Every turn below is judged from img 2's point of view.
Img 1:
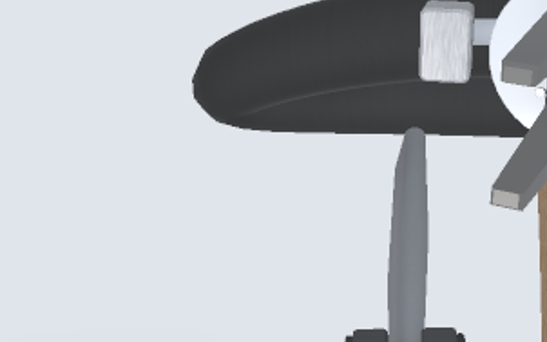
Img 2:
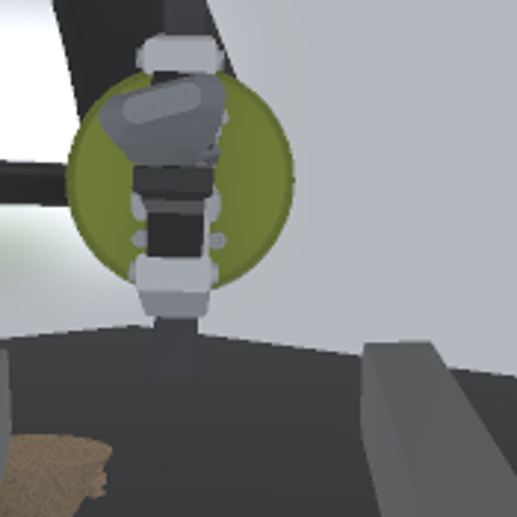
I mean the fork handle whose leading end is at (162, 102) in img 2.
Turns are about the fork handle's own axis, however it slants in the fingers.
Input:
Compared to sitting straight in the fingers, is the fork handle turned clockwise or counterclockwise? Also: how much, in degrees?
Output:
counterclockwise, 16.3 degrees
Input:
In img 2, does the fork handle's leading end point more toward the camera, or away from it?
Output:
toward
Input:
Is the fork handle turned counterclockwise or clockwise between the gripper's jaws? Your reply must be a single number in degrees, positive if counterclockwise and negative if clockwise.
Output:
16.3
